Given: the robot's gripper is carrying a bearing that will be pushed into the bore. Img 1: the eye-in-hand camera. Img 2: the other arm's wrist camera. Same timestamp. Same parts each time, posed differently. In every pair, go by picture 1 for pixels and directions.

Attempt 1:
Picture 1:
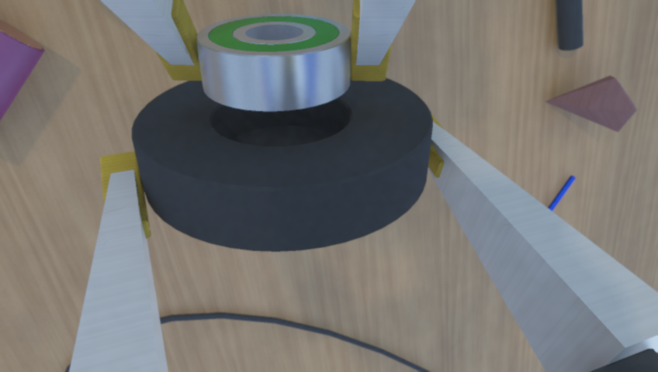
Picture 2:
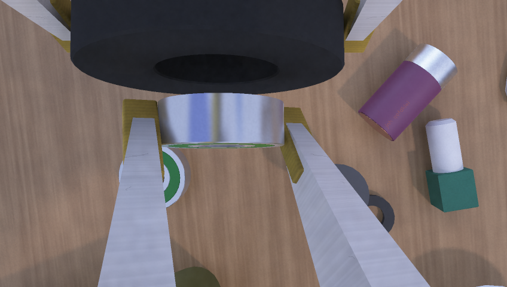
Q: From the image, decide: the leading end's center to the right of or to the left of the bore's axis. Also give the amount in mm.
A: Left, 0.6 mm

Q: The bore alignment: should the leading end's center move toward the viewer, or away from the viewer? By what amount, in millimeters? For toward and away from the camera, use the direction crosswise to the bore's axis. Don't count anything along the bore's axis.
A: Away, 4.8 mm
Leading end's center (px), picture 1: [277, 81]
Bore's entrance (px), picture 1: [281, 113]

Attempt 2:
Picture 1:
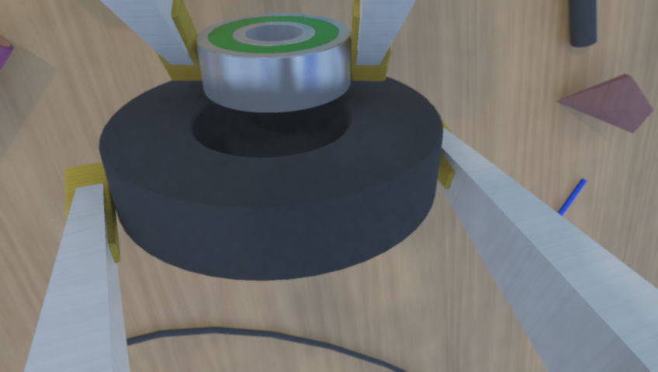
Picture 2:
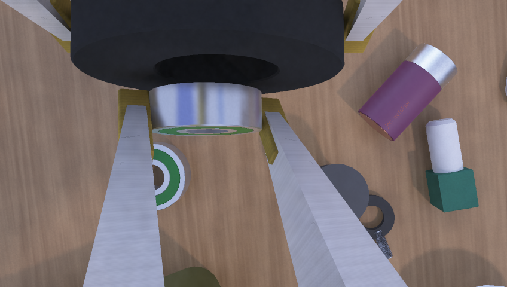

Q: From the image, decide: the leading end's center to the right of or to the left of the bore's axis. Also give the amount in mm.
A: Right, 2.4 mm

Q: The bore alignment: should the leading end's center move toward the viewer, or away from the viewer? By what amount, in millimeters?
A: Toward, 11.9 mm
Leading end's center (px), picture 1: [278, 81]
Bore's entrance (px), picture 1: [271, 118]

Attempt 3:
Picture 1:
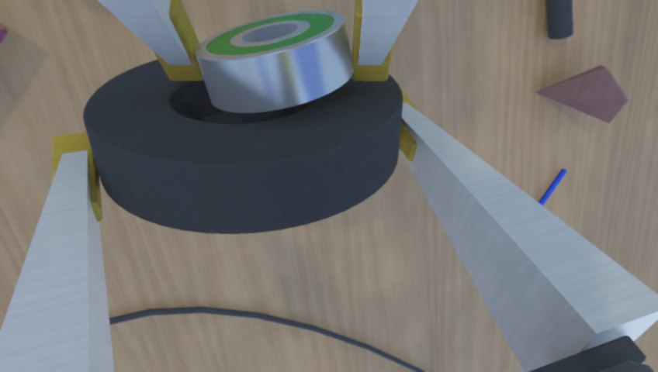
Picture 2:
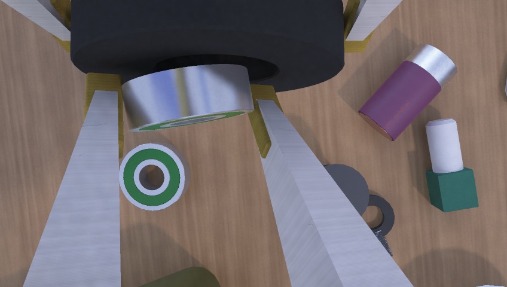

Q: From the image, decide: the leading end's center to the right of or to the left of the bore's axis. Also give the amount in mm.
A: Right, 10.7 mm

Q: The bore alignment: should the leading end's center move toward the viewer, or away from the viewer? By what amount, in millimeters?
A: Away, 3.2 mm
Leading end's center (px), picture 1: [282, 81]
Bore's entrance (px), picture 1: [244, 92]

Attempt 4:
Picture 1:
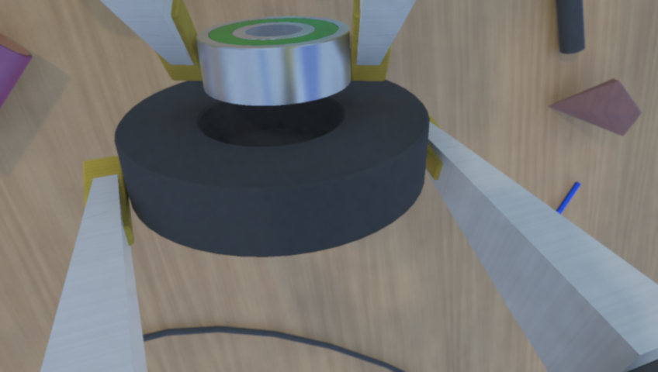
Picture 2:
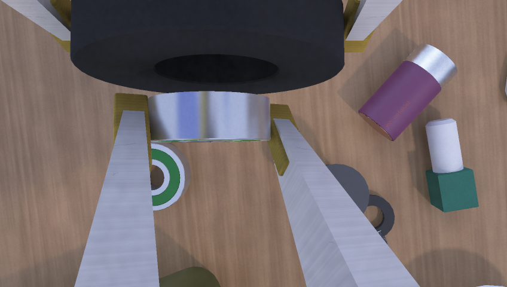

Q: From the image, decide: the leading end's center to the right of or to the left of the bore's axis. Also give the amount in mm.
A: Right, 2.6 mm

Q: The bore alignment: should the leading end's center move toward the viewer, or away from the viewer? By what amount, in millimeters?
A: Toward, 0.1 mm
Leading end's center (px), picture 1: [278, 80]
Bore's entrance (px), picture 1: [271, 114]
